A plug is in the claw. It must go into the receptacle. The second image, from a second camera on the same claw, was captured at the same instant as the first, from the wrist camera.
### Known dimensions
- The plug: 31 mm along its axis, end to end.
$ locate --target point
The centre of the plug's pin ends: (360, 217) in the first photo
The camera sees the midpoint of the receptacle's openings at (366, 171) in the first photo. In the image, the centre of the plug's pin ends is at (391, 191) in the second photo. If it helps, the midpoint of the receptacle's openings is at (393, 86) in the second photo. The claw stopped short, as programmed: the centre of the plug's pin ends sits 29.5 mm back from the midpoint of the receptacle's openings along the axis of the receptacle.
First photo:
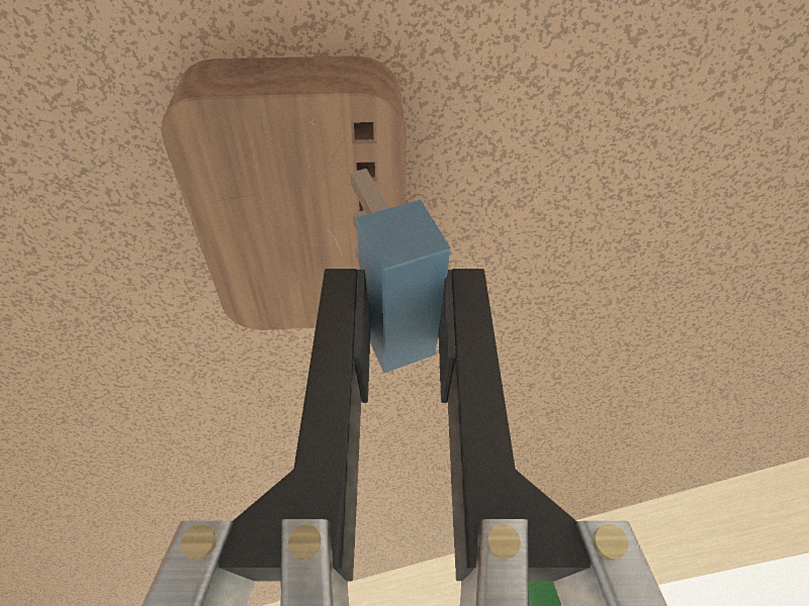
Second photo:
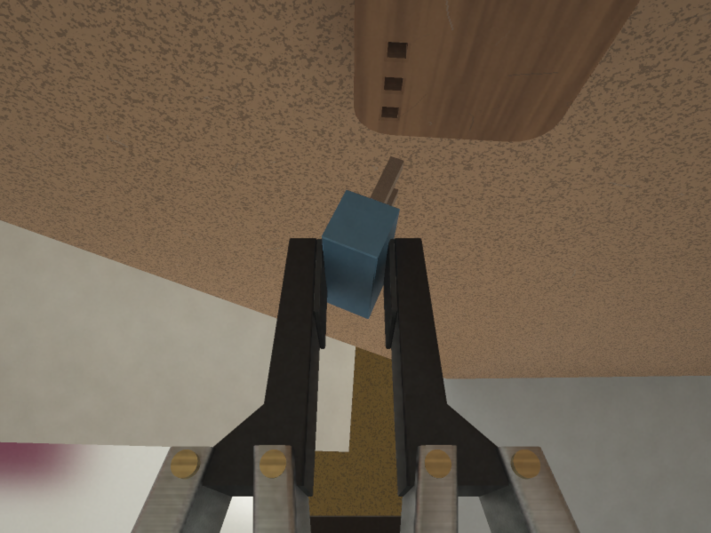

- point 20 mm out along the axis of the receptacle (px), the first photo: (367, 217)
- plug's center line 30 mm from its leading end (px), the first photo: (412, 316)
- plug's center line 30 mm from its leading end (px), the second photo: (349, 281)
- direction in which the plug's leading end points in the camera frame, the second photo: [0.39, -0.82, 0.42]
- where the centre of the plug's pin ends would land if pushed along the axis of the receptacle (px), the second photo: (395, 105)
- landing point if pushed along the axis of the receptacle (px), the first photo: (359, 146)

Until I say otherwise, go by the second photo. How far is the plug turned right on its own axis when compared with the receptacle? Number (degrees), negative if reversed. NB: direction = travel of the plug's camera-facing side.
-0.4

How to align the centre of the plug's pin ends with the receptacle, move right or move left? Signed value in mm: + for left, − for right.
+1

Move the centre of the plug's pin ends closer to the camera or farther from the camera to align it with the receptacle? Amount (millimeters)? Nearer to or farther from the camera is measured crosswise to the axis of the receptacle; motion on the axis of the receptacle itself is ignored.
closer, 8 mm

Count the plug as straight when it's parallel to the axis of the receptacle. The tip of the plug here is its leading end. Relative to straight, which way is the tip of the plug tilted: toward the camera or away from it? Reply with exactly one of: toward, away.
away

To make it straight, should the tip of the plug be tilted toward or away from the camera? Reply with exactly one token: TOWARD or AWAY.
TOWARD

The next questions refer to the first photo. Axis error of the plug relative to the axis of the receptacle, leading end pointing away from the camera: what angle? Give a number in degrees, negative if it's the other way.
-5.9
